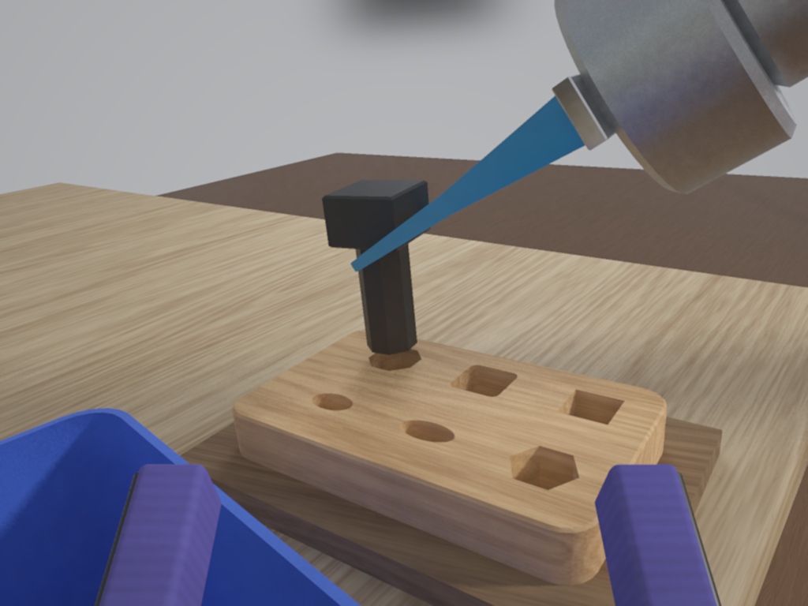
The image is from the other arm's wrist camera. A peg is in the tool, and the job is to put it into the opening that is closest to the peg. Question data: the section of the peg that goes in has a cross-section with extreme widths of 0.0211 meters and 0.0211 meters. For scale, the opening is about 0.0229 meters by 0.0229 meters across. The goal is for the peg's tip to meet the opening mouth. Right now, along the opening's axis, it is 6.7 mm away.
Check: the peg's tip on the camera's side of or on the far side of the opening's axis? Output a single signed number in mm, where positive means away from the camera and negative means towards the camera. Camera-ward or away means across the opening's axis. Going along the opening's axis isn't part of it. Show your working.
Bottom at (392, 343), opening at (394, 358)
Gap along the axis ≈ 6.7 mm
Pushed straight in, it lands at (393, 357)
Its miss has a component of 1.2 px away from the camera
Scale that way ≈ 0.97 px/mm
Offset = 1.2 / 0.97 = 1.2 mm
Final answer: 1.2
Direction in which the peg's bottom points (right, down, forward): [0.09, 0.93, 0.37]
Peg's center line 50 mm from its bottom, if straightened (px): (382, 236)
